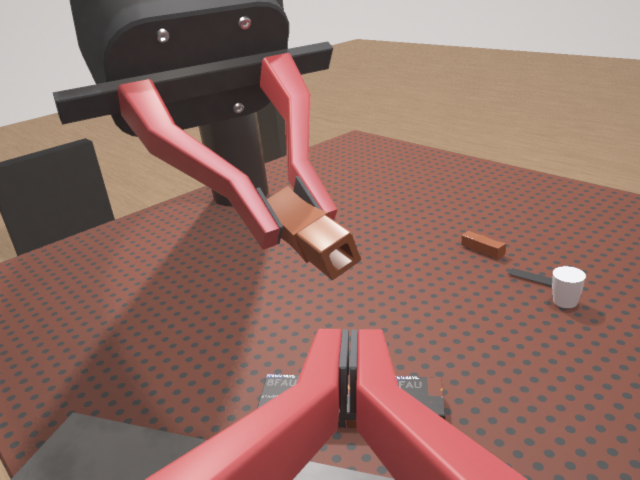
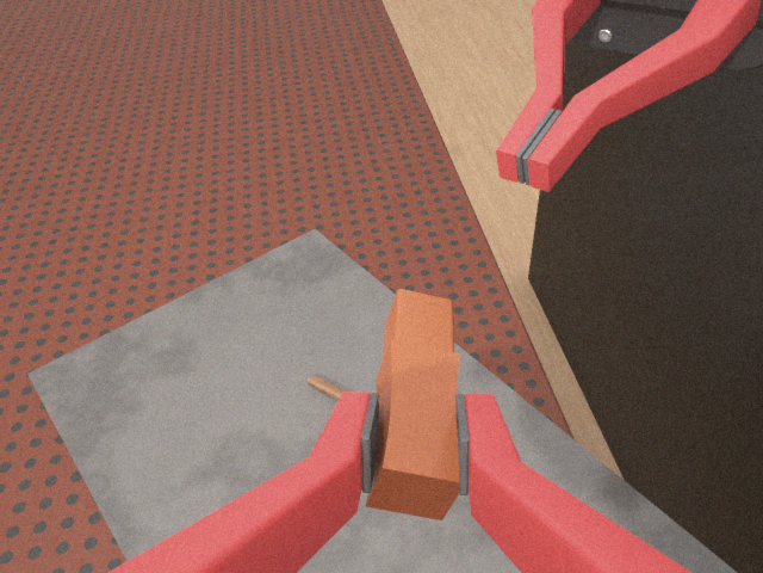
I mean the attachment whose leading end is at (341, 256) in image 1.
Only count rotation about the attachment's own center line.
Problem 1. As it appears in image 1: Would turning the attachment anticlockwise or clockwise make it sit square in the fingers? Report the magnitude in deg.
Clockwise, 17°
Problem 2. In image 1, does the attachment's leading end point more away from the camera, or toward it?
Toward
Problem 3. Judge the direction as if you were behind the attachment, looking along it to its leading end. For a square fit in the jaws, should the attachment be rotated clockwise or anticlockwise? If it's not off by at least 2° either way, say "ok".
Anticlockwise
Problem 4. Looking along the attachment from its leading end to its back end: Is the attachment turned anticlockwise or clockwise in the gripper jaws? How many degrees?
Anticlockwise, 17°
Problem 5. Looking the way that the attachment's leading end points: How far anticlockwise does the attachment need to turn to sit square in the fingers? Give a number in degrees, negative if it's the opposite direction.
17
